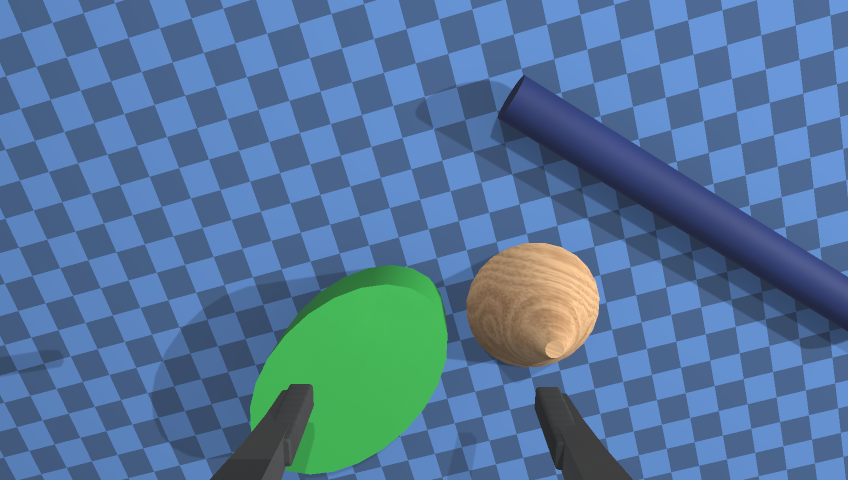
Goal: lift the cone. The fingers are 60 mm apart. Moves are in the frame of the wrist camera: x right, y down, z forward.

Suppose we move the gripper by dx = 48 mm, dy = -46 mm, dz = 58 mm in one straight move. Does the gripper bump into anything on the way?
No

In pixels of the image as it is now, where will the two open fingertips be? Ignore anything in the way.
(470, 230) and (630, 231)
